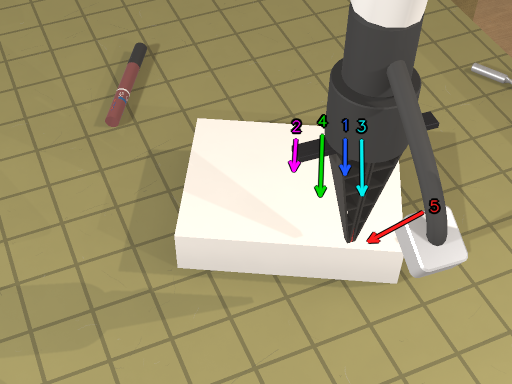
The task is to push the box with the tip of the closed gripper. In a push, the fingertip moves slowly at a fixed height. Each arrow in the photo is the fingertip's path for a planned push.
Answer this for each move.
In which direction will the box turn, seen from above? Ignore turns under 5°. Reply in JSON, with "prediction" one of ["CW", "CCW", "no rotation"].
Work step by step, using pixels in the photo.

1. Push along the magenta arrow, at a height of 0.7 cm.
Center of mass: [291, 196]
Path: [295, 139] to [293, 170]
The line of the push goes through the center of mass.
That leaves almost no lever to turn it.
Answer: {"prediction": "no rotation"}
